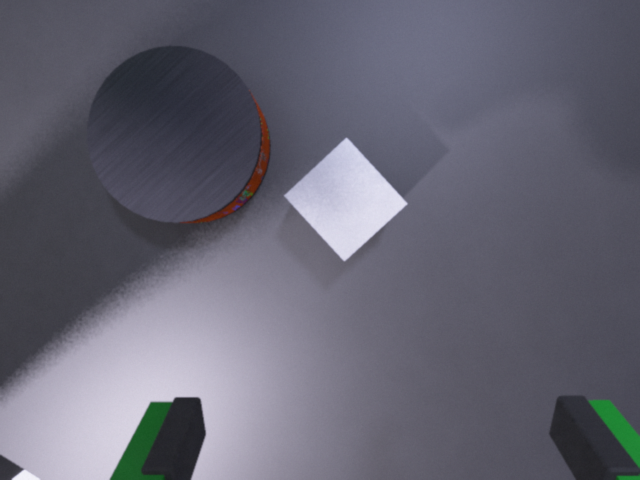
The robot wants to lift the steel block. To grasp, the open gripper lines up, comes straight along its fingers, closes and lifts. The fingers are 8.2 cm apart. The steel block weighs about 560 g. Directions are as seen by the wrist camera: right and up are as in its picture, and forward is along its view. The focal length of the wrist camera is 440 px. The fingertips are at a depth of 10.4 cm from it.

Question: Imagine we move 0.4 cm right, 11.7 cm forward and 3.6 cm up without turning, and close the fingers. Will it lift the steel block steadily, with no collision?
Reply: No

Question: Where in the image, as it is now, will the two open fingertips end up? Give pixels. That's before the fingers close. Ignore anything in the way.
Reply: (272, 251) and (435, 249)

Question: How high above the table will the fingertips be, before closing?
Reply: 2.6 cm

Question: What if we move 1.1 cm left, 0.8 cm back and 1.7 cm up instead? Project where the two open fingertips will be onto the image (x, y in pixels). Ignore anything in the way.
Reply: (143, 352) and (518, 350)

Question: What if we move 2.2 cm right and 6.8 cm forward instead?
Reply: (304, 346) and (515, 345)

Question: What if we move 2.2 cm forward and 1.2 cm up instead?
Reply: (224, 343) and (510, 341)

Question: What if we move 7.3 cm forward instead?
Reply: (251, 343) and (456, 342)
